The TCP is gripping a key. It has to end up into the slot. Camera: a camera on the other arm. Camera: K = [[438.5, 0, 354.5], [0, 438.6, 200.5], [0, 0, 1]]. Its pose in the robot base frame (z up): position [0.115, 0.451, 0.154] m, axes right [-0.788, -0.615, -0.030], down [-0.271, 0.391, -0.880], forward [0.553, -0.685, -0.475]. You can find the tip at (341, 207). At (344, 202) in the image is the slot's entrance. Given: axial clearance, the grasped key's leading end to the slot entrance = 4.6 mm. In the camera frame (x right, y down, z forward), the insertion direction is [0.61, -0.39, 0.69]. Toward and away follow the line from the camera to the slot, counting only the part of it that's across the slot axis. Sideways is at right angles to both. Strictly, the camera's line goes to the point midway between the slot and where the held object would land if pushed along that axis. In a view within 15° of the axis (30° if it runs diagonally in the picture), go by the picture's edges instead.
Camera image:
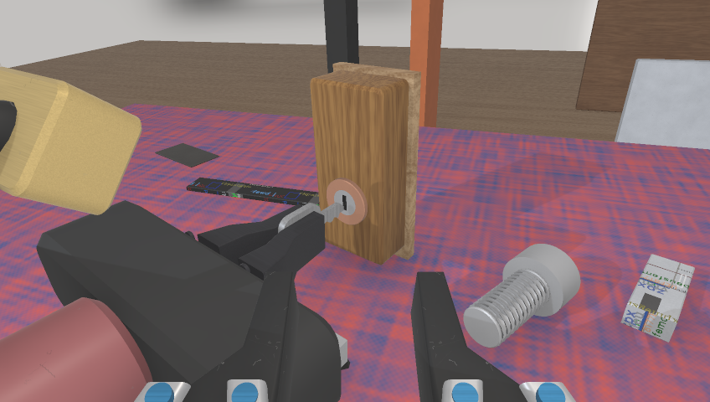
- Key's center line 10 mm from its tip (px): (329, 215)
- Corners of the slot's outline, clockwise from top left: (342, 194), (346, 196), (346, 210), (343, 209)
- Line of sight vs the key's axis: 49°
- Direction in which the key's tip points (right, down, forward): [0.61, -0.39, 0.69]
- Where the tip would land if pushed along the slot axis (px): (347, 204)
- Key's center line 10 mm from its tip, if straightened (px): (329, 215)
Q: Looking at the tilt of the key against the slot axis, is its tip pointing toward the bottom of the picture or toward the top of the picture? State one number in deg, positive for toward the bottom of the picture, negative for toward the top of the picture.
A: 0
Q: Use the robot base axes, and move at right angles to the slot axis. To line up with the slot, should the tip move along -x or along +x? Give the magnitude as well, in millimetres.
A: +x, 1.8 mm
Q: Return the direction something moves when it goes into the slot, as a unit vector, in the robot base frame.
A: [0.00, -1.00, 0.00]
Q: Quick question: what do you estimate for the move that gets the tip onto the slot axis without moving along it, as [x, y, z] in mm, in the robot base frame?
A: [1.8, 0.0, 0.2]
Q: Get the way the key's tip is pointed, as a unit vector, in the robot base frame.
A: [0.00, -1.00, 0.00]
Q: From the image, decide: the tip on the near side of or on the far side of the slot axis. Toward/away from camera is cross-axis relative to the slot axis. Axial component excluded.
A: Near side
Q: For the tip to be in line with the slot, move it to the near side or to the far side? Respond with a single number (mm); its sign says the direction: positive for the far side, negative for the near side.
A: 1.2
